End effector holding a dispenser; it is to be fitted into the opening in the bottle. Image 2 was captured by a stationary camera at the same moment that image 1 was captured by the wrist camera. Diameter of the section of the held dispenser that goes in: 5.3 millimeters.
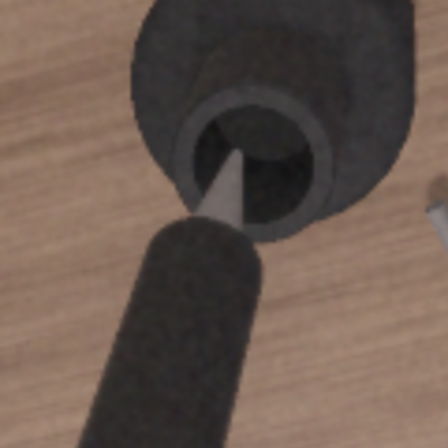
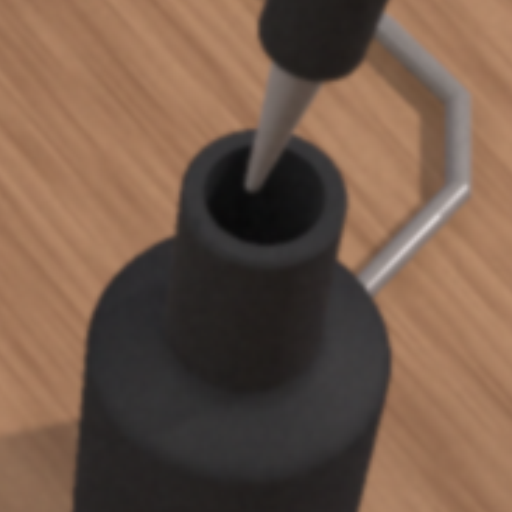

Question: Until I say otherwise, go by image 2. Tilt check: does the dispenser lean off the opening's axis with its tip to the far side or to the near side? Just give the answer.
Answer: Near side
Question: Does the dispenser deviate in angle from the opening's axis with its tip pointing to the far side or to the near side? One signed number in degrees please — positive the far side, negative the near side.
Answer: -1.9
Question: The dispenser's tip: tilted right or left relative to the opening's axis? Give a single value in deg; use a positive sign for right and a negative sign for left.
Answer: -8.4
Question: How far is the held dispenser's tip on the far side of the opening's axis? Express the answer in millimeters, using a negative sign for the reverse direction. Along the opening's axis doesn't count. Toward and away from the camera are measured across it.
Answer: -1.8
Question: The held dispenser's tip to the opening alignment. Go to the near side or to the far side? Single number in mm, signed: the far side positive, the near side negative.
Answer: 1.8
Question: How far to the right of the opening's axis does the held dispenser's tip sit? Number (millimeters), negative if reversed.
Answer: -1.1
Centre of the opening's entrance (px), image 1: (253, 165)
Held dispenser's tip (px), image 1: (236, 155)
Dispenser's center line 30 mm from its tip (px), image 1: (181, 346)
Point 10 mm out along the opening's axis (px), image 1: (243, 203)
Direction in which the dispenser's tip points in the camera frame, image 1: [0.08, -0.61, 0.79]
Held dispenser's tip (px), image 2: (252, 186)
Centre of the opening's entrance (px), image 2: (264, 194)
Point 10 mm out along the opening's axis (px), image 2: (276, 121)
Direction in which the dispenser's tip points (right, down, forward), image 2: [-0.16, 0.40, 0.90]
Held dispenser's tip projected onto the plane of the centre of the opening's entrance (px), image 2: (248, 210)
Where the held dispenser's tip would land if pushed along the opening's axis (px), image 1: (240, 143)
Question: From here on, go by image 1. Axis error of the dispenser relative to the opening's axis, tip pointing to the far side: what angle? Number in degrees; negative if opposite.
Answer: -8.6
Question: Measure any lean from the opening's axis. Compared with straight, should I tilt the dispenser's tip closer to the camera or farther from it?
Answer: Farther from the camera.
